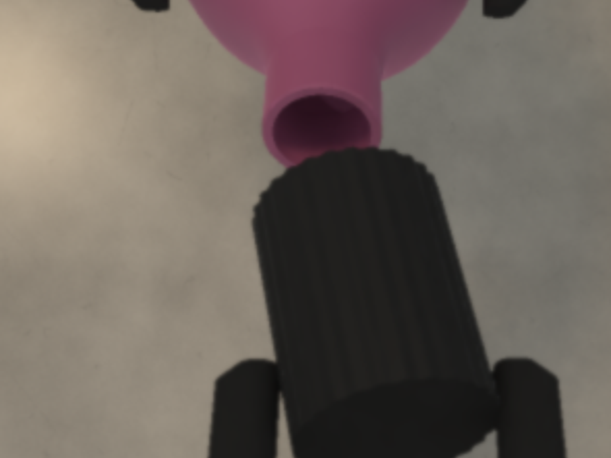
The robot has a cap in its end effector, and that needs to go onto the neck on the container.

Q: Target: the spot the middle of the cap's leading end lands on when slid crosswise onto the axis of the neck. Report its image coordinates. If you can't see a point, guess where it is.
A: (318, 232)
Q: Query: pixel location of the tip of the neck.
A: (322, 134)
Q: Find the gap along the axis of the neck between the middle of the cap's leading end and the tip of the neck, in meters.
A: 0.016 m
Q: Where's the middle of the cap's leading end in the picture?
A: (346, 210)
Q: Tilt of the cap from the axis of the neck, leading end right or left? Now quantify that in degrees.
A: Left, 11°
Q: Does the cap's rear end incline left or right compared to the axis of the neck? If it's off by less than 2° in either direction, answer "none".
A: Right
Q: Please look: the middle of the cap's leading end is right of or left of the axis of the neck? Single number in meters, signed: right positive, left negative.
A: 0.003
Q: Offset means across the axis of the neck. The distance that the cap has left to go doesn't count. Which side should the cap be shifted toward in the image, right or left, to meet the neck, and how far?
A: Left, 3 mm
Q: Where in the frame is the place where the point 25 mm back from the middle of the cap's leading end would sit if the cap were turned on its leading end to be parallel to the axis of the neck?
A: (344, 408)
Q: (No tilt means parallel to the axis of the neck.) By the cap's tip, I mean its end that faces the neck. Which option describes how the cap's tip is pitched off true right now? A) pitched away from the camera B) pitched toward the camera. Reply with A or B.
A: B
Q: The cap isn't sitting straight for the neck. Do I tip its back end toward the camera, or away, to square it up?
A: Toward
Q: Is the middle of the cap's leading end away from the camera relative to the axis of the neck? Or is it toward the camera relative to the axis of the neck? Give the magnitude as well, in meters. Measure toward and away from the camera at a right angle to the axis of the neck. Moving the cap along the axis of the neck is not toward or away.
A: Toward, 0.003 m
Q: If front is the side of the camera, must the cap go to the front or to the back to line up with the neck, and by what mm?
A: To the back, 3 mm.
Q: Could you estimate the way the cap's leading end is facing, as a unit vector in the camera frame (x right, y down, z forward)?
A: [-0.20, -0.83, 0.52]
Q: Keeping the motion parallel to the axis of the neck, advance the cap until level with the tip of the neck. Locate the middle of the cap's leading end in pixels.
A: (347, 112)
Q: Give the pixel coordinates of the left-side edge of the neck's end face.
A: (261, 132)
